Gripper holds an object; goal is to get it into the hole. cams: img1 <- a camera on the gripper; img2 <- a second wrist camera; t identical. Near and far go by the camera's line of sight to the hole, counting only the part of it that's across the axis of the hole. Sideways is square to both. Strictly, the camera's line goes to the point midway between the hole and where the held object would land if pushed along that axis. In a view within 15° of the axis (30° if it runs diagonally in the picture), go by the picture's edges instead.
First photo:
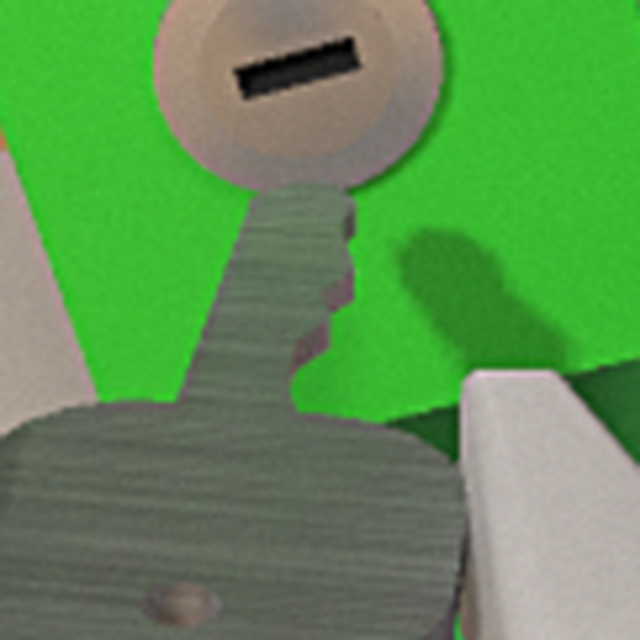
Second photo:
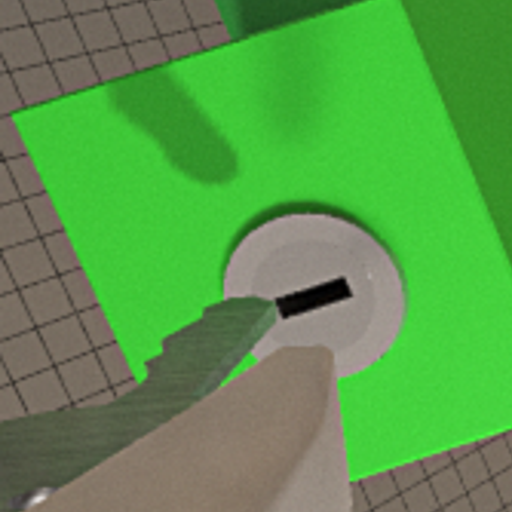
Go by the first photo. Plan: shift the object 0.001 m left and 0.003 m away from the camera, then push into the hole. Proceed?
Not yet. That move goes the wrong way. Tilt the object's rear end 9° right and 6° away from the camera, pivoting on its tip. Roll it 16° counterclockwise, as seen from its rear end. Shift the object 0.001 m left and 0.003 m toward the camera. Then guide it straight in.
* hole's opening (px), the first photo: (297,68)
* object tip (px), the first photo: (318,197)
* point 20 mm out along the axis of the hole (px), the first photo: (308,201)
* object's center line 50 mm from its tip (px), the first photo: (194,586)
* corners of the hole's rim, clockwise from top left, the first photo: (232,67), (352,35), (362,69), (243,101)
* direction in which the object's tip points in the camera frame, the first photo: [0.16, -0.32, 0.93]
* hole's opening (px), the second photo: (313,297)
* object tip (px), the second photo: (243,305)
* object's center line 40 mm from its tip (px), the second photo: (108,445)
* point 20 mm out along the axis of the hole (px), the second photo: (230,341)
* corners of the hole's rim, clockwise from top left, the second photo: (273,299), (344,275), (353,296), (282,320)
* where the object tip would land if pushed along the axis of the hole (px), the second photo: (302,276)
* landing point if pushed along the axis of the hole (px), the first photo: (310,102)
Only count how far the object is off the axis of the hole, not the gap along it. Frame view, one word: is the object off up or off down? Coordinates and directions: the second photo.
up
